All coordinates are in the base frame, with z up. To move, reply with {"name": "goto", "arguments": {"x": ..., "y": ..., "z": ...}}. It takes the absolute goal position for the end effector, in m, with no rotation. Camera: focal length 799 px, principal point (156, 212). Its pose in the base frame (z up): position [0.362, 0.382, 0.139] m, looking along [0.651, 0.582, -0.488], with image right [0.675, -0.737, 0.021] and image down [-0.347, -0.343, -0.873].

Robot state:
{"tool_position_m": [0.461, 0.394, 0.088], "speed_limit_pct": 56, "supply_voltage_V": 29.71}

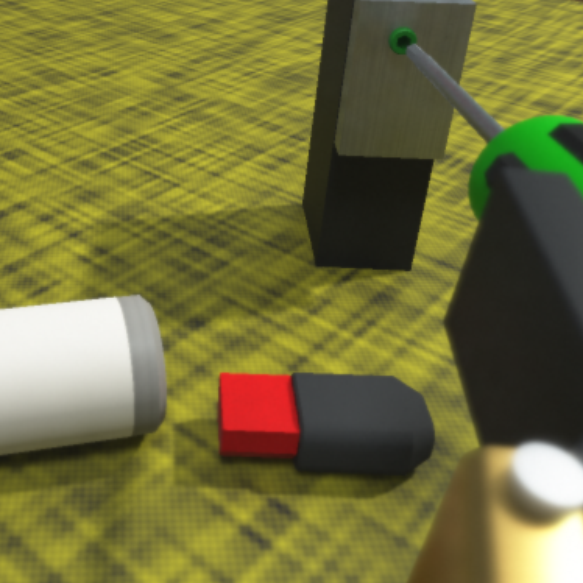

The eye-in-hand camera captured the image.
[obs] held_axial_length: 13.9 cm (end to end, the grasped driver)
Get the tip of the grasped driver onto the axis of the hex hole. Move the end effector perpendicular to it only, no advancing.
{"name": "goto", "arguments": {"x": 0.461, "y": 0.394, "z": 0.087}}
